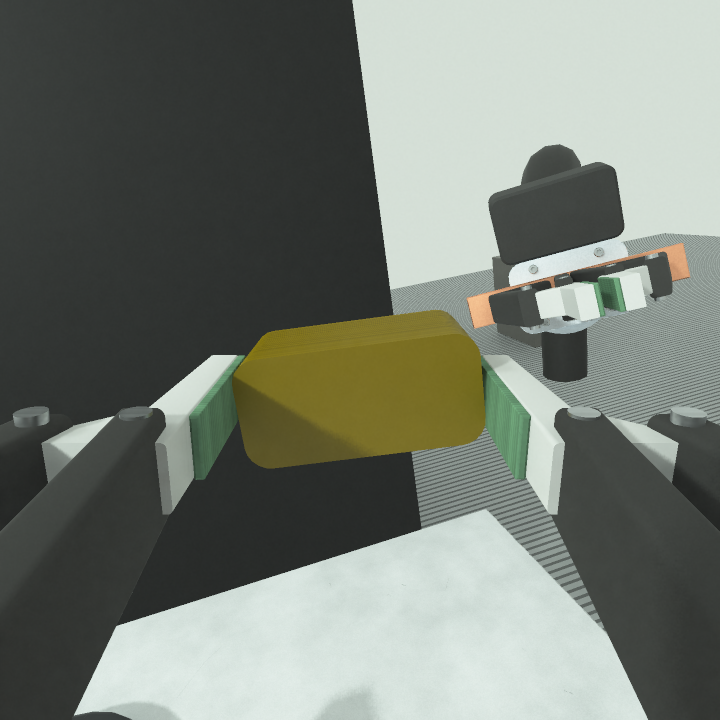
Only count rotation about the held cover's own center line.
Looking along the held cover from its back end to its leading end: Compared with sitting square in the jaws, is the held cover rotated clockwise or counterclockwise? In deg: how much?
Counterclockwise, 7.6°
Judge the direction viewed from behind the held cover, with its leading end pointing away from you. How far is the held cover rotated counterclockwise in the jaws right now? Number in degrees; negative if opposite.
7.6
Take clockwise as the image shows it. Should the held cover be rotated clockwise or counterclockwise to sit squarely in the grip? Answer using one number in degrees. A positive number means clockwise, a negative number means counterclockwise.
7.6
